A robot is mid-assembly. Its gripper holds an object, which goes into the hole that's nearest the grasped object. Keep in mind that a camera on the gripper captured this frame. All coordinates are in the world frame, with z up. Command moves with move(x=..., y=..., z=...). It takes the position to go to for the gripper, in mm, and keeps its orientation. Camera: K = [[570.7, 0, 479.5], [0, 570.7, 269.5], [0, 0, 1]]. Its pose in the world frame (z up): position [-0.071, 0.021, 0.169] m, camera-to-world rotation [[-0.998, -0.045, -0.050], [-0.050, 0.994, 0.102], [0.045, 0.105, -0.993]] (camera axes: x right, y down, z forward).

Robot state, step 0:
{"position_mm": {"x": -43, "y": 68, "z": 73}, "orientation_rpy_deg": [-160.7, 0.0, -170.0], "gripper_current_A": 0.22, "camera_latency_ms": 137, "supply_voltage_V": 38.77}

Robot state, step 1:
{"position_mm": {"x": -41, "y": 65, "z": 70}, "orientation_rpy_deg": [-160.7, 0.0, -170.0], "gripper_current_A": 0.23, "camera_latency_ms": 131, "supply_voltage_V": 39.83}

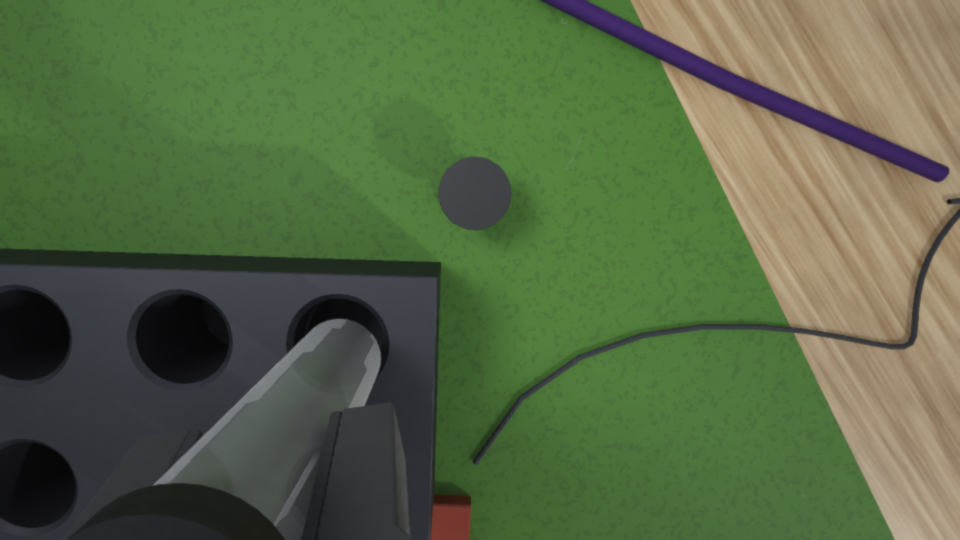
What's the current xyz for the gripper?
{"x": -41, "y": 65, "z": 70}

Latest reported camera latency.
131 ms
